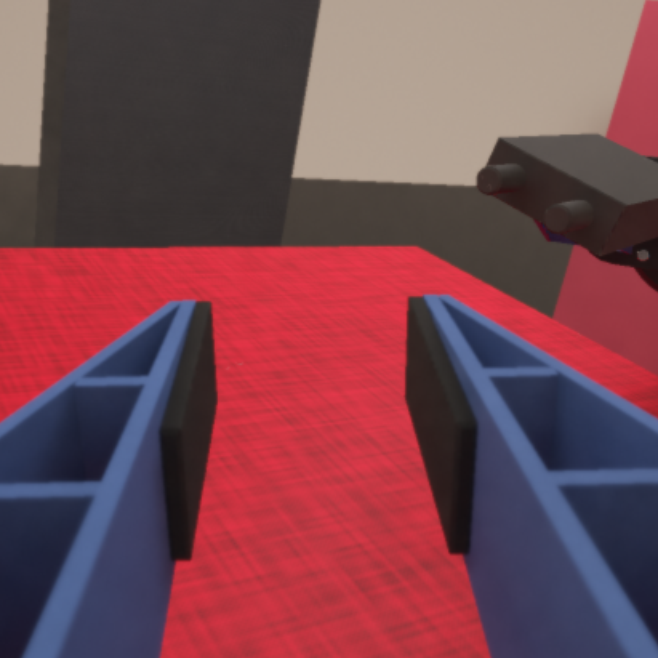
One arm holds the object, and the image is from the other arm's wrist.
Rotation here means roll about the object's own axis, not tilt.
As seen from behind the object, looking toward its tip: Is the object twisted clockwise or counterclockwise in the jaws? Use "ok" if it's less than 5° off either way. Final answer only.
Counterclockwise
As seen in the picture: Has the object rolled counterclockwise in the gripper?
No
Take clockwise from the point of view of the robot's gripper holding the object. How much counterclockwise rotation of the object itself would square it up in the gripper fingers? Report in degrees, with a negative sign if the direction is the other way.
-20
